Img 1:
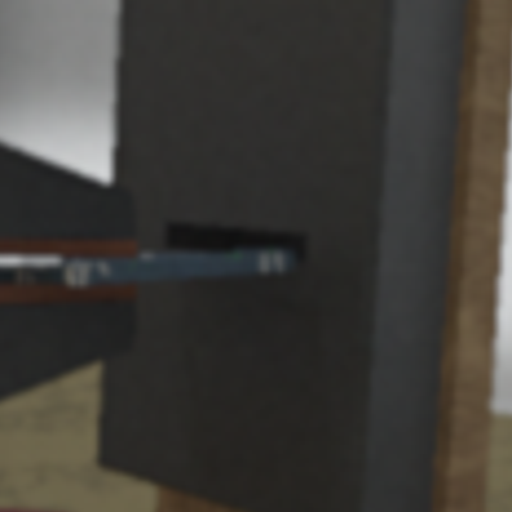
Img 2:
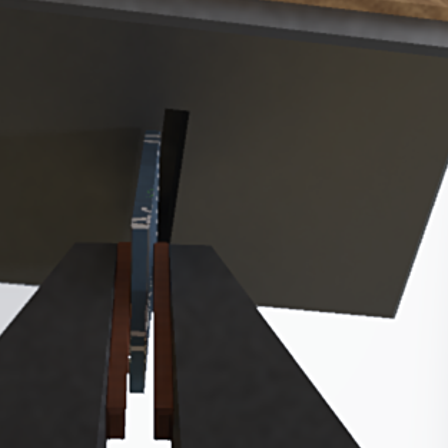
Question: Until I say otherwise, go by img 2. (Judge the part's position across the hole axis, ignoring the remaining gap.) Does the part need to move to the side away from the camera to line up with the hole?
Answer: No
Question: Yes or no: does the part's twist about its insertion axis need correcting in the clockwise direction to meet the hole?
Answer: Yes
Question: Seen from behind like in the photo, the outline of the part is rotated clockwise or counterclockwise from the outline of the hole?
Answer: counterclockwise
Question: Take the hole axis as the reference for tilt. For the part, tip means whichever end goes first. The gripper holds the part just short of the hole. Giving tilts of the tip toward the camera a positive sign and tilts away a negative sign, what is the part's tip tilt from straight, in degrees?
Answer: -4.8°
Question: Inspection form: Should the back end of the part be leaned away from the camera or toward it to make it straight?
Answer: The back end should be leaned 4.8° away from the camera.
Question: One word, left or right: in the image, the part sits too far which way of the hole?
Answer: left
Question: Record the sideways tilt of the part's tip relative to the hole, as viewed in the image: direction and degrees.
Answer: Right, 2.3°
